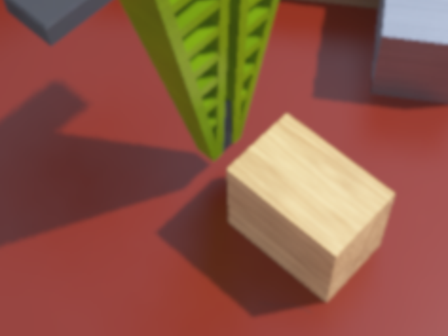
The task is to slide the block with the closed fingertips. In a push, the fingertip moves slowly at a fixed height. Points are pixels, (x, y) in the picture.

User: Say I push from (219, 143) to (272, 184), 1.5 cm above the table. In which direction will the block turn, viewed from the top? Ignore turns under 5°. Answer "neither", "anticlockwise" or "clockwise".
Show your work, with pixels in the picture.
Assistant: In the picture, it goes mostly right.
The center of mass is at (306, 208).
The push's line passes through the center of mass.
Pushing right, through the center of mass, slides it with almost no turn.
Answer: neither
